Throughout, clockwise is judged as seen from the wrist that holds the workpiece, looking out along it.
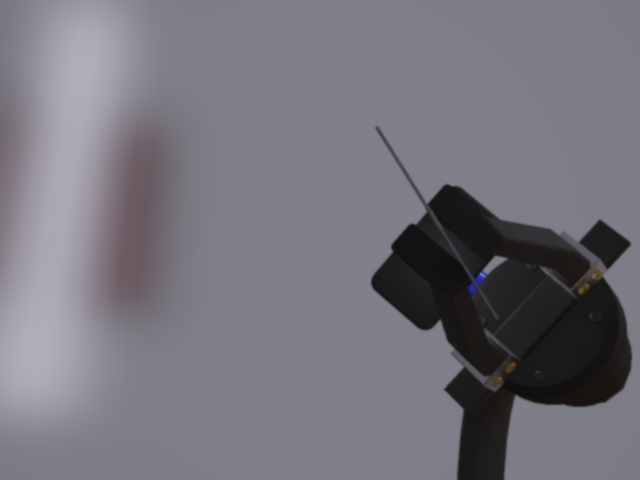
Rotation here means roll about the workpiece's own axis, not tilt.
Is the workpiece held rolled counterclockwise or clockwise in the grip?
Counterclockwise
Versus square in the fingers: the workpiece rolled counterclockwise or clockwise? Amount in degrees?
Counterclockwise, 16.5 deg
